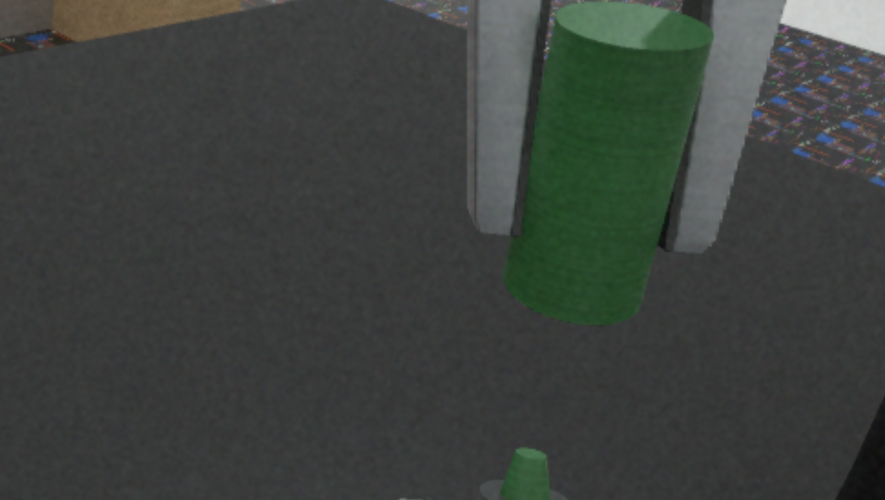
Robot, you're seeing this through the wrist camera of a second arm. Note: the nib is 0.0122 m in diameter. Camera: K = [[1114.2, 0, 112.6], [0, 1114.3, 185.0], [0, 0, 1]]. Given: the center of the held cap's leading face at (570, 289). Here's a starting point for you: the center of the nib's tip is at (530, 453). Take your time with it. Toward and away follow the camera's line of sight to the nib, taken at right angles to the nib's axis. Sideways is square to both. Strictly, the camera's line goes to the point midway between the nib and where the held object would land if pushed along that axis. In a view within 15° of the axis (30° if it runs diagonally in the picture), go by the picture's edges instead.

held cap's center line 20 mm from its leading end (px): (605, 139)
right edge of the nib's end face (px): (546, 456)
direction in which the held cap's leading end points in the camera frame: [-0.01, 0.89, 0.46]
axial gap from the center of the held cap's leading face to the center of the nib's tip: 21.8 mm
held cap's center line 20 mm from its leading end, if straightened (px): (591, 125)
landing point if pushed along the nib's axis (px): (547, 461)
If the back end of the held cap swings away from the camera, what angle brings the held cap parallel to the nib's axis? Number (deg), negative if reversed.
+19
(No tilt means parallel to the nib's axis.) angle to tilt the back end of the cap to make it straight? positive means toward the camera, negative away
-19°
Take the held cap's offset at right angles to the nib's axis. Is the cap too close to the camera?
Yes.
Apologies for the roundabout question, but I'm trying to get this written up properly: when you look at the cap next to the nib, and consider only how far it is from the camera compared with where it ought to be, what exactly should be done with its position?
Move it farther from the camera
